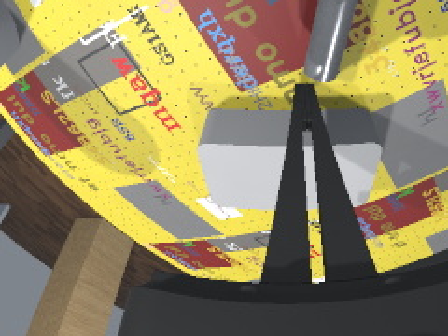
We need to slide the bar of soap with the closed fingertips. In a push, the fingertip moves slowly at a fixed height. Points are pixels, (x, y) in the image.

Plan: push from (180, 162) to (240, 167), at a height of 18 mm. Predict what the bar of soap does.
It slides along with almost no turn.
